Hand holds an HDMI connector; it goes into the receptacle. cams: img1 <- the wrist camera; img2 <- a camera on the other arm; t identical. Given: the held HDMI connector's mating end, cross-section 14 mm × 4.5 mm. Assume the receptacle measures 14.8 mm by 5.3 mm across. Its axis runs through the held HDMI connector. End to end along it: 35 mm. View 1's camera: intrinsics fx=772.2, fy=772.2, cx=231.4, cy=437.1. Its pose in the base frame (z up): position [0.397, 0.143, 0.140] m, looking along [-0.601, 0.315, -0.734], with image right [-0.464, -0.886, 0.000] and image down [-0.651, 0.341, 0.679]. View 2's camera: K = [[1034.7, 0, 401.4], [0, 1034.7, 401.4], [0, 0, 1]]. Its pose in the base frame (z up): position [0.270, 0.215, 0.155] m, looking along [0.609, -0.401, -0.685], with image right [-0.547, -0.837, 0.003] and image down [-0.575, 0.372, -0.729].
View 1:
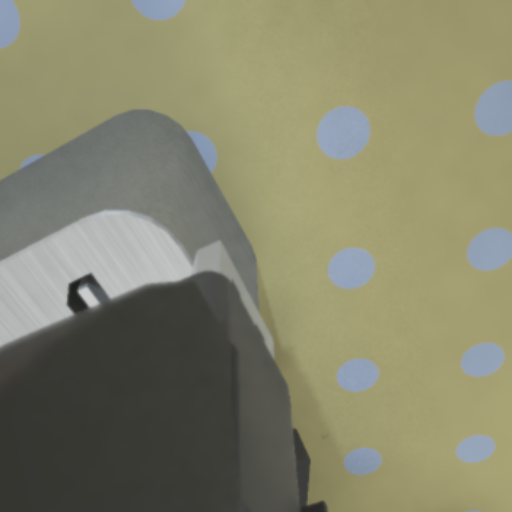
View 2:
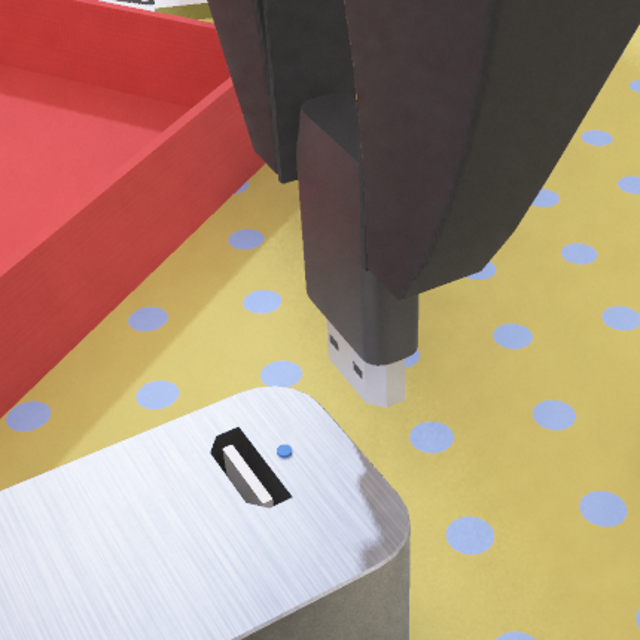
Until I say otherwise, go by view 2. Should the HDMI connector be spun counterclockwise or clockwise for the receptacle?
Counterclockwise
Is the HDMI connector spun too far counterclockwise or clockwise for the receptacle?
Clockwise
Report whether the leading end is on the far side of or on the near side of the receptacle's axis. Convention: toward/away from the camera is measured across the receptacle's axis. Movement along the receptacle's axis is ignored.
Far side
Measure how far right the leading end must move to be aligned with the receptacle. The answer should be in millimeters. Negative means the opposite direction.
-15.6
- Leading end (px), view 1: (229, 298)
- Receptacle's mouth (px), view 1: (107, 326)
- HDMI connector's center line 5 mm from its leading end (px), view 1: (229, 324)
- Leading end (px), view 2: (362, 375)
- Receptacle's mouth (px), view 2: (246, 468)
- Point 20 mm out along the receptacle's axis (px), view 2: (228, 347)
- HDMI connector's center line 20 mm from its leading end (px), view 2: (358, 246)
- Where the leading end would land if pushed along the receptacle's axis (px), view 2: (363, 414)
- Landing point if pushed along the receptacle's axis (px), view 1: (229, 266)
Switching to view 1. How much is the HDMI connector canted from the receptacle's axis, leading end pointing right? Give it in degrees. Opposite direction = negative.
0
